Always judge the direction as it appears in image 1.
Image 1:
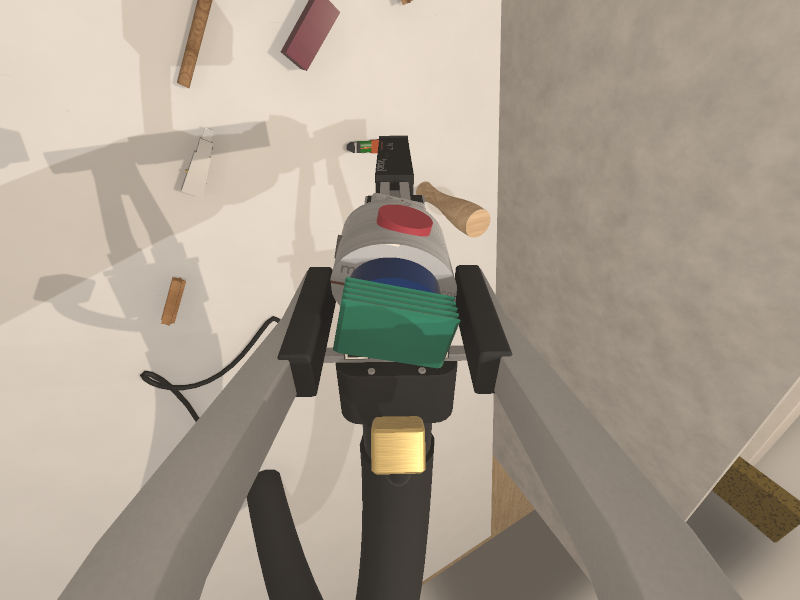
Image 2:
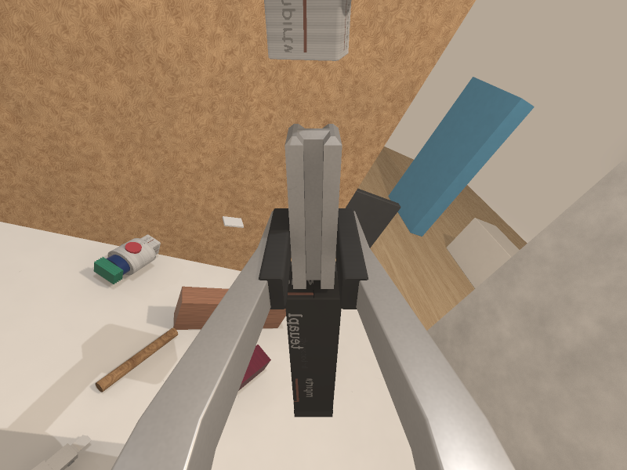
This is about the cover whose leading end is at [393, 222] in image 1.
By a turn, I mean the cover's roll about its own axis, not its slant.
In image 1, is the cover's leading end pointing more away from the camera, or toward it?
Away
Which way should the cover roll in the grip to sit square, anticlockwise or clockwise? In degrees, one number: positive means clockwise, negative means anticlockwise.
-13
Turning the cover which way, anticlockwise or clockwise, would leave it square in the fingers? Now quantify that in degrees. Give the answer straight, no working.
13° anticlockwise
